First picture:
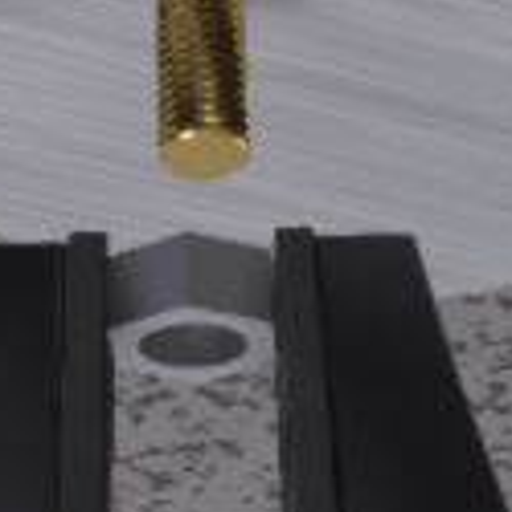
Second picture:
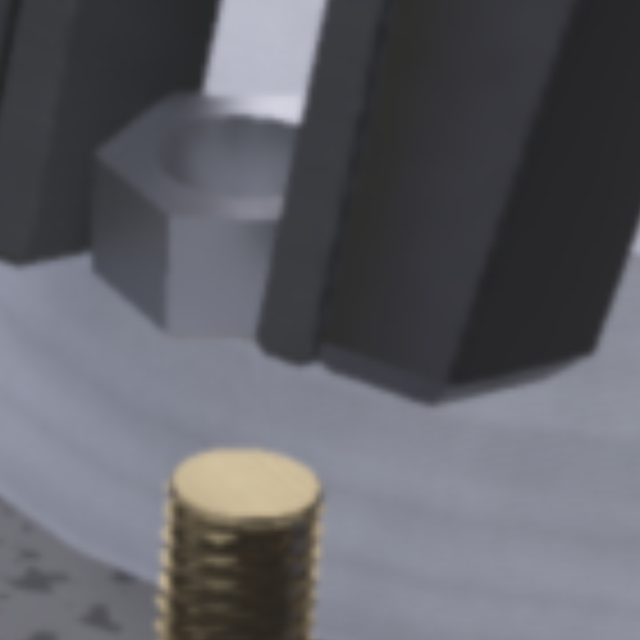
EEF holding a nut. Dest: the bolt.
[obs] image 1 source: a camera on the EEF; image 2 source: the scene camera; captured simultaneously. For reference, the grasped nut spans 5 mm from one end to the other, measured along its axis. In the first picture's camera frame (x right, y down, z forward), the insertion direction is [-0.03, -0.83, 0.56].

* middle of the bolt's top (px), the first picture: (204, 157)
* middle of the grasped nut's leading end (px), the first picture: (192, 269)
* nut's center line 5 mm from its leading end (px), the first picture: (193, 344)
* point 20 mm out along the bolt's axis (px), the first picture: (213, 451)
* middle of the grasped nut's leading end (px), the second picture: (241, 280)
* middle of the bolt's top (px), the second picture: (246, 483)
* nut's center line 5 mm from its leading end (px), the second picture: (245, 158)
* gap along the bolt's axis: 8 mm
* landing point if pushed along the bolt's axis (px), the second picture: (226, 474)
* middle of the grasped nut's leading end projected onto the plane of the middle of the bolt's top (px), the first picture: (189, 157)
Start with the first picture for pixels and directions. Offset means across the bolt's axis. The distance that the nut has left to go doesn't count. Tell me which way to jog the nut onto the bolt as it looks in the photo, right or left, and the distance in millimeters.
Right, 1 millimeter
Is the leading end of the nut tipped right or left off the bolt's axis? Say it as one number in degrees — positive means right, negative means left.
1
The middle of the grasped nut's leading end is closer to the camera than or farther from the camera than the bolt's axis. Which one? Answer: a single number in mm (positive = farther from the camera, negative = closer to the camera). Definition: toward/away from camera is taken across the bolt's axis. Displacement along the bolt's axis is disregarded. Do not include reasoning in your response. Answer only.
0
